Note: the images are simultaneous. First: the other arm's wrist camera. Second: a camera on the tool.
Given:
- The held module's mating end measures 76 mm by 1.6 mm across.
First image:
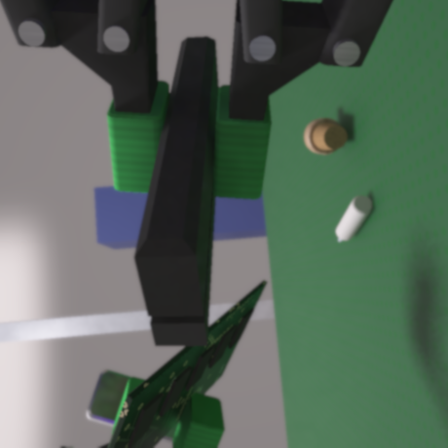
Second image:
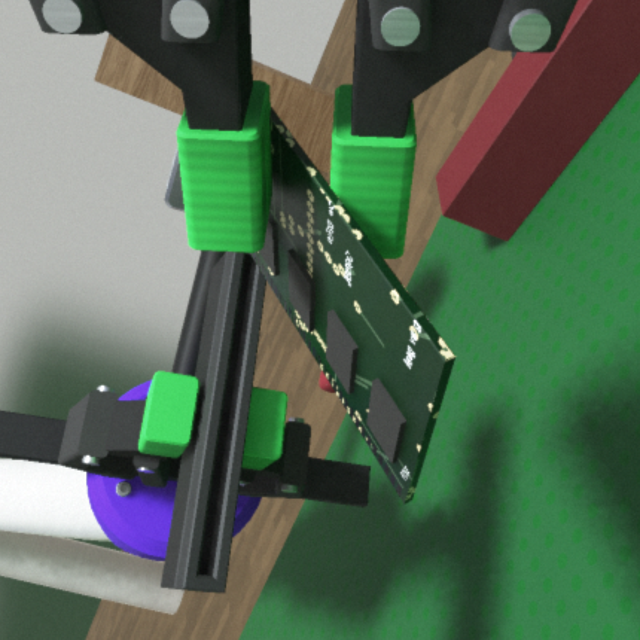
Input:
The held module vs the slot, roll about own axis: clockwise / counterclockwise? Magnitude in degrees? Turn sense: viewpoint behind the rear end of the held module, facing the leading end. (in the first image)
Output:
counterclockwise, 31°
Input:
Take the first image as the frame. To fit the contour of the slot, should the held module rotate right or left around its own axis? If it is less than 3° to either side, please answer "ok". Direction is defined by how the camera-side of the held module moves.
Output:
right
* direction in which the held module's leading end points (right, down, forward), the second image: [-0.01, 0.58, 0.81]
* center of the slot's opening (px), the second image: (231, 401)
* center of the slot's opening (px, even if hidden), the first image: (196, 202)
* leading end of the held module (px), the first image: (212, 326)
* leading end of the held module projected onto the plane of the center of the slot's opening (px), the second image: (239, 380)
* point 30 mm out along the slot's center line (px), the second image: (273, 373)
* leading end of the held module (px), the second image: (303, 333)
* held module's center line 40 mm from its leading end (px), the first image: (172, 417)
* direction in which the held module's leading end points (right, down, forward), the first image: [0.33, -0.83, -0.44]
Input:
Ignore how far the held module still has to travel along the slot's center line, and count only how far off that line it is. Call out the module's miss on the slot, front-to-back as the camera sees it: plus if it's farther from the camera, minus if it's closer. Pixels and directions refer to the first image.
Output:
-5 mm
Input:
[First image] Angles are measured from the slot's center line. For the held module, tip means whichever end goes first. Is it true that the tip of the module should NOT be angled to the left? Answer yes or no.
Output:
no
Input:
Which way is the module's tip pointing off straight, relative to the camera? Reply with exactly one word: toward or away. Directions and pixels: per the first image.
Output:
away
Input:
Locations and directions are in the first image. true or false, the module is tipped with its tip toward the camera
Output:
false
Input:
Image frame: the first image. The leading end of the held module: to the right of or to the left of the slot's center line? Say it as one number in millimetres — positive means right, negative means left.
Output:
0
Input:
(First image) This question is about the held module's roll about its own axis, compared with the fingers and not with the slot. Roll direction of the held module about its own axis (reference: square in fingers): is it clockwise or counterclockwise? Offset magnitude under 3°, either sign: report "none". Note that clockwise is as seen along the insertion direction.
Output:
counterclockwise
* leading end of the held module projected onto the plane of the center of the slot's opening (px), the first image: (200, 216)
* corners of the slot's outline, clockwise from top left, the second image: (246, 253), (258, 256), (213, 575), (199, 573)
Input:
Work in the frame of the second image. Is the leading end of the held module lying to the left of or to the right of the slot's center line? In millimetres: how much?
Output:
right, 2 mm
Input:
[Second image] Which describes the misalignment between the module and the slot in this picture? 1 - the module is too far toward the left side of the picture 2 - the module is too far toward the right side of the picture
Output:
2
